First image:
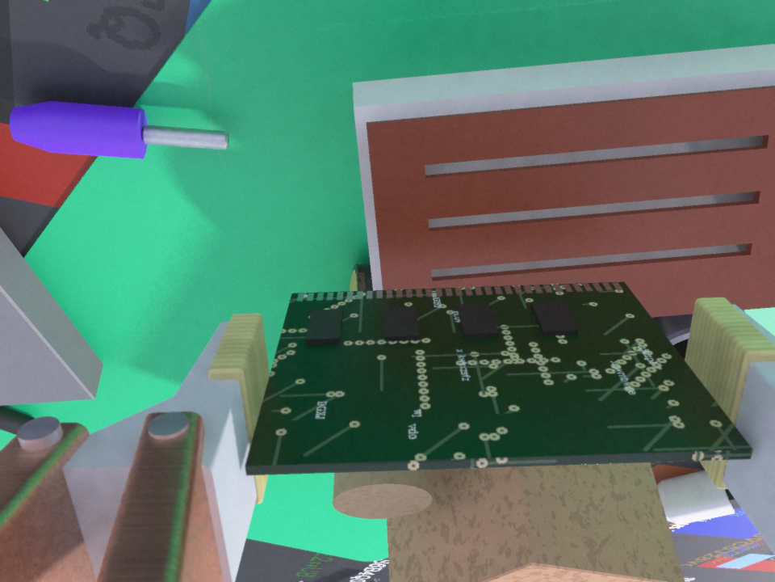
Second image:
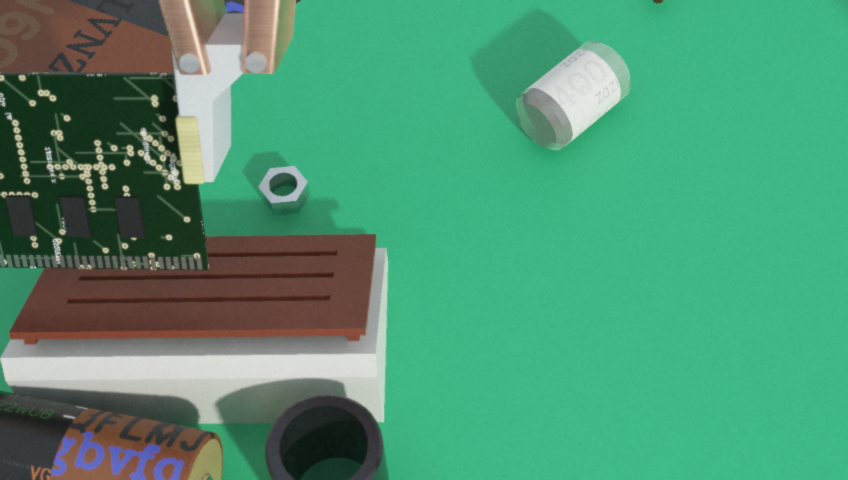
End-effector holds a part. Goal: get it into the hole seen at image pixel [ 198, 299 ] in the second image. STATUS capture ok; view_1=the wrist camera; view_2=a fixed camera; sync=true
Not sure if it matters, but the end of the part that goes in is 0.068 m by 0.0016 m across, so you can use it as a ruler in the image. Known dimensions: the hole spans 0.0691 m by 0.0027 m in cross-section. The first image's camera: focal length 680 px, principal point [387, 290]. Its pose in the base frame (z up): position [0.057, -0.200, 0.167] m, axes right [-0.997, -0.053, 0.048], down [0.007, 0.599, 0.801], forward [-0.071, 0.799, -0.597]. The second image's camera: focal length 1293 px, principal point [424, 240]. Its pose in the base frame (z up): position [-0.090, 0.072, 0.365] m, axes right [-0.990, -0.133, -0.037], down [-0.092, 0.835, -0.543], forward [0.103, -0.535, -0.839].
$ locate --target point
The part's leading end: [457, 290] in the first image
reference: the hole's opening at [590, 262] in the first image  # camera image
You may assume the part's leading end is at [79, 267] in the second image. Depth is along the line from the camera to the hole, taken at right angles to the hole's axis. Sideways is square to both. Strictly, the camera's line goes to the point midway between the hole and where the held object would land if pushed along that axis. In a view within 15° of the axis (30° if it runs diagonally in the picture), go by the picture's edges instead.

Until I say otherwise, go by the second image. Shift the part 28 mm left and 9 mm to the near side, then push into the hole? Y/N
No. That move goes the wrong way. Twist the part 3° counterclockwise, as seen from its tail end. Move the part 28 mm right and 9 mm to the near side. Then guide it straight in.
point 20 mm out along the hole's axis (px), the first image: [619, 303]
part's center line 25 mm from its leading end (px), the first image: [472, 353]
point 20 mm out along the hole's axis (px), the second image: [189, 232]
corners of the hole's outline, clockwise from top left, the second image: [69, 298], [329, 294], [328, 300], [66, 303]
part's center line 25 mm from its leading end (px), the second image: [63, 181]
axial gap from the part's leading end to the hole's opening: 10 mm
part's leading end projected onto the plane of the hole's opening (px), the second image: [85, 299]
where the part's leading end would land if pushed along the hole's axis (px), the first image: [453, 271]
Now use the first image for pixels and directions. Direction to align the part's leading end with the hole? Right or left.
right
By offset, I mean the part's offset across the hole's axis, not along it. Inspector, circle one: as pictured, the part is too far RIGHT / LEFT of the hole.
Left
